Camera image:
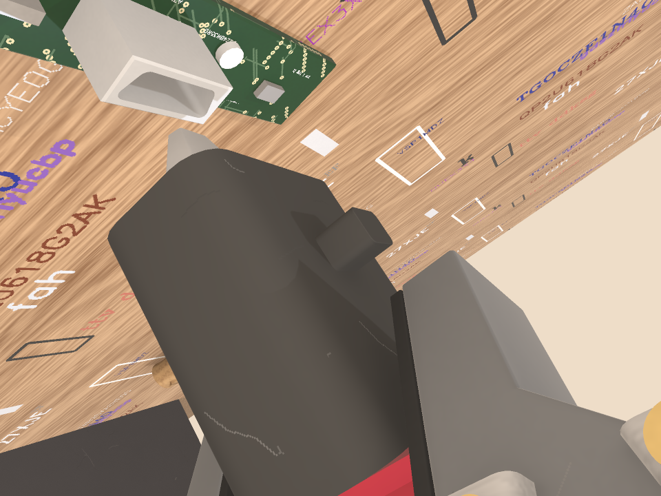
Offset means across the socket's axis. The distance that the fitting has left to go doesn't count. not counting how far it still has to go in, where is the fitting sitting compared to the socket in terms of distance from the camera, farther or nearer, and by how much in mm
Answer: nearer, 2 mm
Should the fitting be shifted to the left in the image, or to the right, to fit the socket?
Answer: It should be shifted to the right.
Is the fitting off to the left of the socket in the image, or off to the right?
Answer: It's off to the left.
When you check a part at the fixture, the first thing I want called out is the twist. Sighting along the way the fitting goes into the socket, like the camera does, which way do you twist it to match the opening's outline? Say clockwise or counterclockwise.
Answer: counterclockwise
